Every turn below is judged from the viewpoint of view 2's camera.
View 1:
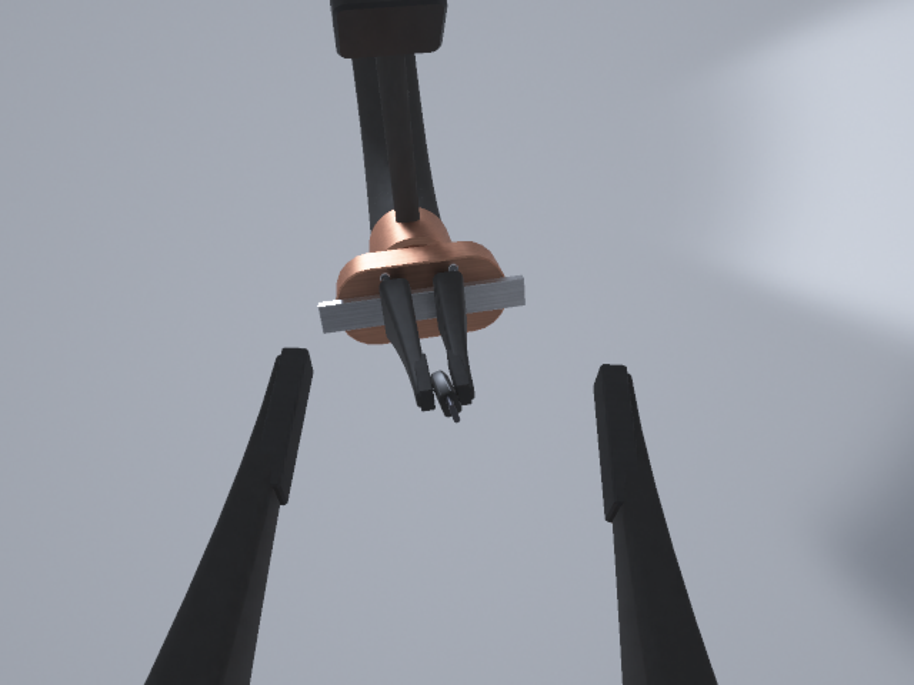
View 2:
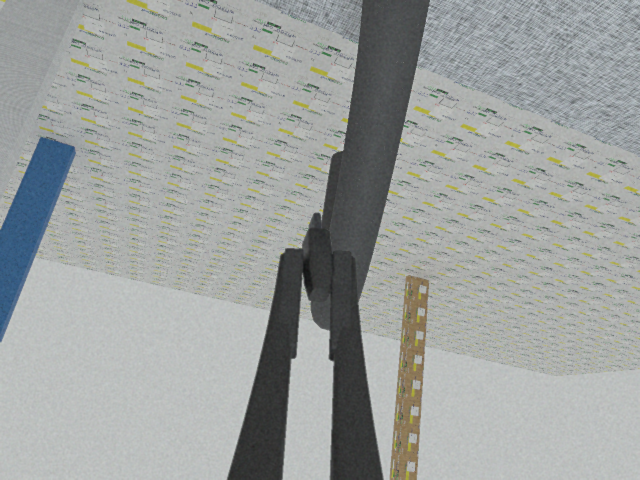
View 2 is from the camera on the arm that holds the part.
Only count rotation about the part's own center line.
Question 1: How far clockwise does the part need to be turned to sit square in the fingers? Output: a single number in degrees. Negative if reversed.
-13
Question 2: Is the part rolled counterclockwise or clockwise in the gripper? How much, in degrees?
Clockwise, 13 degrees
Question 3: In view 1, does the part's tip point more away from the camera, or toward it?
Toward
